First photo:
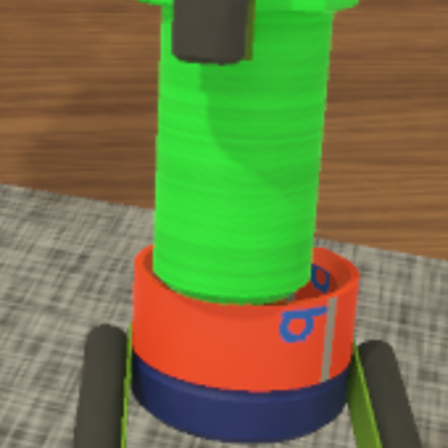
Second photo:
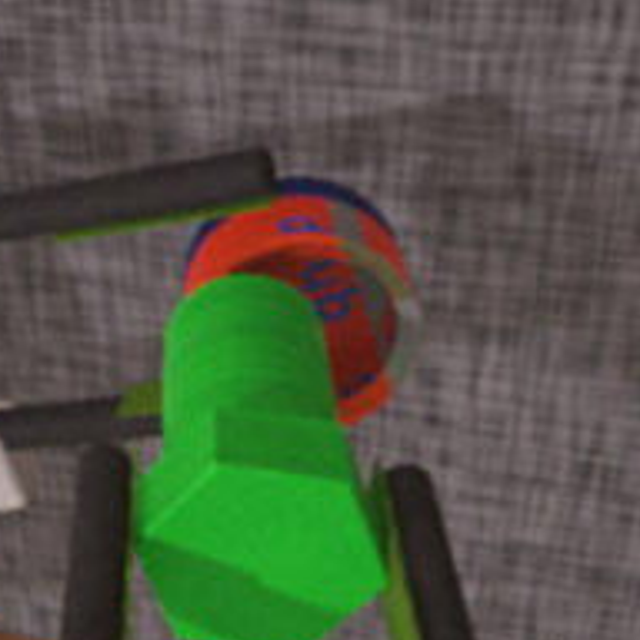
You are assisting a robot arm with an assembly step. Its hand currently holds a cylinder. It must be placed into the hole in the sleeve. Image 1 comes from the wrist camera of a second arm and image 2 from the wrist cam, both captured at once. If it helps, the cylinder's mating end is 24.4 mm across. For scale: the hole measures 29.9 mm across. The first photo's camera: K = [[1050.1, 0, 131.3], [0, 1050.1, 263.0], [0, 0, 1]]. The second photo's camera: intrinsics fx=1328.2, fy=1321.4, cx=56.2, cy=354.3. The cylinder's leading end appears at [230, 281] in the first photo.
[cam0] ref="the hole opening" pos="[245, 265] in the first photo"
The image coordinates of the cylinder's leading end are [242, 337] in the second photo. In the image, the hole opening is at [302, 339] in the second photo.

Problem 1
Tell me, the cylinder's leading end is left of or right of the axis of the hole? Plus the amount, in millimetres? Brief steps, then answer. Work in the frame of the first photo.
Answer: Tip at [230, 281], hole at [245, 265]
Gap along the axis ≈ 0.2 mm
Pushed straight in, it lands at [230, 282]
Its miss has a component of 14.3 px left
Scale that way ≈ 6.29 px/mm
Offset = 14.3 / 6.29 = 2.3 mm
So: Left, 2.3 mm
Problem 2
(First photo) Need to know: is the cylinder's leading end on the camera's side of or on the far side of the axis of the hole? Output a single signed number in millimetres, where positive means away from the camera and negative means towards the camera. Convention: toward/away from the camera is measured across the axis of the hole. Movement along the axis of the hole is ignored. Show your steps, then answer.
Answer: The first photo: tip at [230, 281], hole at [245, 265]
The second photo: tip at [242, 337], hole at [302, 339]
Let g be the gap along the axis, d the offset away from the first photo's camera, and s the offset to the right in the first photo
s ≈ -2.3 mm
In the first photo it looks -2.6 mm out along the axis: 0.95 g + 0.31 d = -2.6
In the second photo it looks -9.0 mm across the axis (right is positive): 1.0 d = -9.0
Solving: g = 0.2 mm, d = -9.0 mm
So: -9.0
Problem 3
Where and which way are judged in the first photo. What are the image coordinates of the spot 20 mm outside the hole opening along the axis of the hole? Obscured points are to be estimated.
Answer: [254, 145]
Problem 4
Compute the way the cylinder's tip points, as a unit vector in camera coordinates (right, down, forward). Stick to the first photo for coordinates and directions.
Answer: [-0.03, 0.95, 0.32]
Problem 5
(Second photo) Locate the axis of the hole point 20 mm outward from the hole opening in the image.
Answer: [314, 409]
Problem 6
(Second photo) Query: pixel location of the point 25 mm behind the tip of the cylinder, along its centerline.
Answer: [249, 425]
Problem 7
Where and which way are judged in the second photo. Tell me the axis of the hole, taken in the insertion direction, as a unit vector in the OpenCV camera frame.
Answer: [0.07, -0.52, 0.85]
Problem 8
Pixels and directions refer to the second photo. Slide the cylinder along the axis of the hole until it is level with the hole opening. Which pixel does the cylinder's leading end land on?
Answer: [242, 336]
